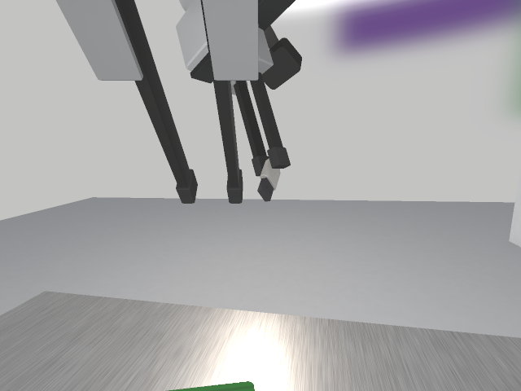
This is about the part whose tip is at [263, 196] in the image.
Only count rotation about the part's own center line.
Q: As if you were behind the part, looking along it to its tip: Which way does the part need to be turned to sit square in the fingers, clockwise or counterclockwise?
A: Clockwise
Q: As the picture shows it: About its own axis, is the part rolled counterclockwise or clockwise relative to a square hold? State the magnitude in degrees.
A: 15° clockwise
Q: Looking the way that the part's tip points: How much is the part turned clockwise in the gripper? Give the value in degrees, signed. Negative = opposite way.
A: -15
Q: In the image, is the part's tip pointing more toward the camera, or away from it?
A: Toward
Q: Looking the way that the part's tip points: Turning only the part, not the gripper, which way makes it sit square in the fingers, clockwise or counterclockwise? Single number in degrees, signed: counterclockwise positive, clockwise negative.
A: -15
